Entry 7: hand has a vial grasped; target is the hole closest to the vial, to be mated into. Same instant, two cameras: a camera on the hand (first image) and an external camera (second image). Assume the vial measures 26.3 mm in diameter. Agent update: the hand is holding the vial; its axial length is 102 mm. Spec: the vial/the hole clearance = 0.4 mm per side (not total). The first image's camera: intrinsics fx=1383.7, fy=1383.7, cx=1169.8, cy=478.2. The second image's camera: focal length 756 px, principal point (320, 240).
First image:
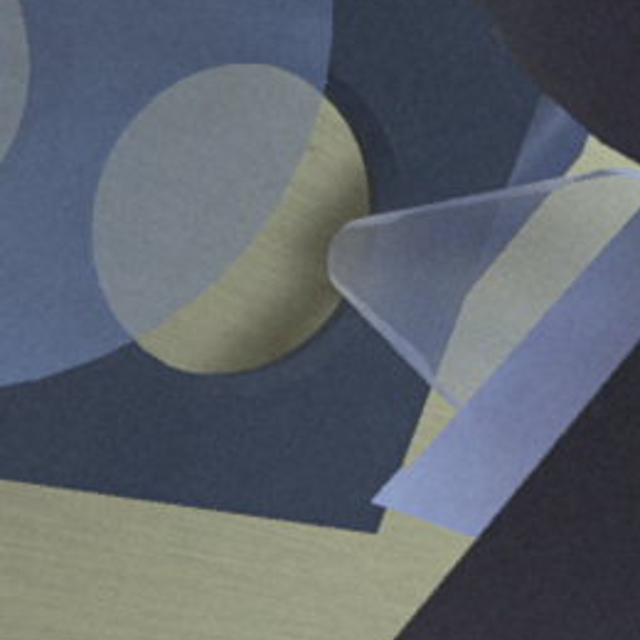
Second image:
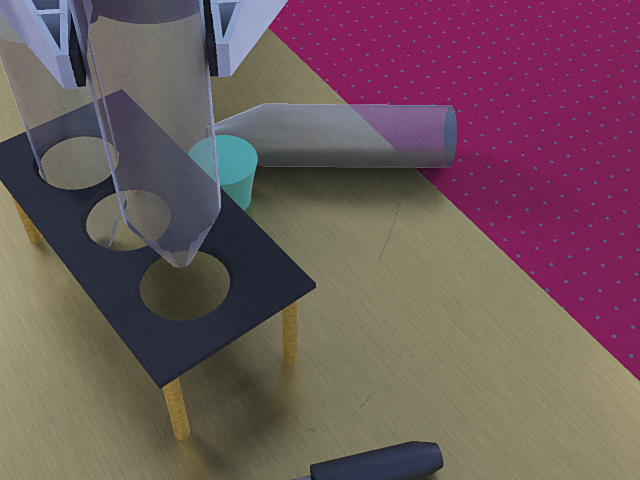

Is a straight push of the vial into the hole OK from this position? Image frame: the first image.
Yes. It's lined up and straight, so push it straight in.
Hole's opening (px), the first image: (262, 228)
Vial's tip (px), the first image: (360, 257)
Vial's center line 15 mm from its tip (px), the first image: (509, 303)
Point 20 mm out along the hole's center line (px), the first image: (455, 287)
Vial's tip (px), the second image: (180, 258)
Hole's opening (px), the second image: (184, 280)
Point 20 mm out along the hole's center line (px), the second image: (177, 237)
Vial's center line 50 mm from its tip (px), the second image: (159, 130)
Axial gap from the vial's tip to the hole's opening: 0.0104 m
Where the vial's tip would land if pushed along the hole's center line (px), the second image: (184, 280)
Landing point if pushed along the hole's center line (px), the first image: (261, 227)
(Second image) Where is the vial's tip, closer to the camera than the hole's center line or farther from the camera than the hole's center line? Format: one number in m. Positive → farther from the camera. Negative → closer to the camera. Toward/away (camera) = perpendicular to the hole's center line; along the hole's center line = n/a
+0.0001
